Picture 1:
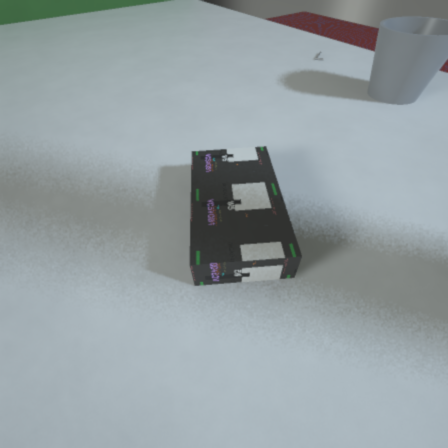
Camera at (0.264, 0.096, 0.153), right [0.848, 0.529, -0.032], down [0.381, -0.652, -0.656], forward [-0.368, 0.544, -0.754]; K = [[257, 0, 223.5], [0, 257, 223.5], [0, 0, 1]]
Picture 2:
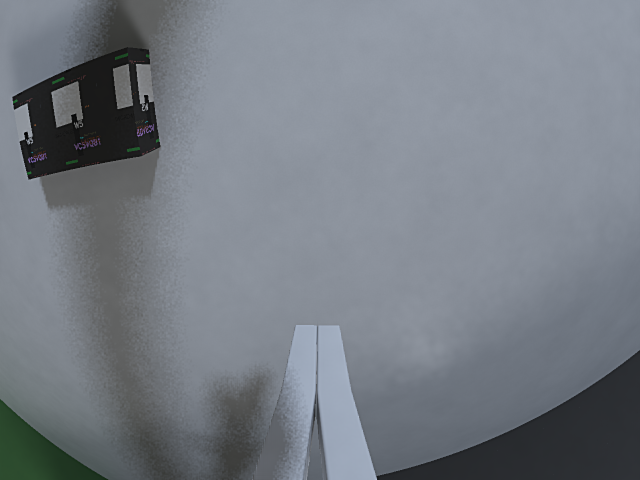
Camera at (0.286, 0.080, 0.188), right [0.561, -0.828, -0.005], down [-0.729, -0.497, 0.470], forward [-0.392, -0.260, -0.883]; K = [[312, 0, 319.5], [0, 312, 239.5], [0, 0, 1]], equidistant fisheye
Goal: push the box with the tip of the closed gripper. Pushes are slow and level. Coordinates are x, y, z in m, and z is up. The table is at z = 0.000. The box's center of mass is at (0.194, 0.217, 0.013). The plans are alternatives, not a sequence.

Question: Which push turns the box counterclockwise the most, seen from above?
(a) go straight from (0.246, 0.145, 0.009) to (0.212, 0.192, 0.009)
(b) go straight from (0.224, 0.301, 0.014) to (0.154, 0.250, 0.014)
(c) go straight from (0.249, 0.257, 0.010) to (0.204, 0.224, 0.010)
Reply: (b)

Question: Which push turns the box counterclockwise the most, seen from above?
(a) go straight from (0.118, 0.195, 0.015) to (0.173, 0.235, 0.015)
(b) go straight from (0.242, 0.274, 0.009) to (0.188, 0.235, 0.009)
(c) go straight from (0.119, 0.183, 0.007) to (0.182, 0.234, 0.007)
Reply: (b)

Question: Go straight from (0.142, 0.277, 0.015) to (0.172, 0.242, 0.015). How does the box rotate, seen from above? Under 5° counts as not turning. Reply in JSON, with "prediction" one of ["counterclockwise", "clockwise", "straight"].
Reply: {"prediction": "straight"}
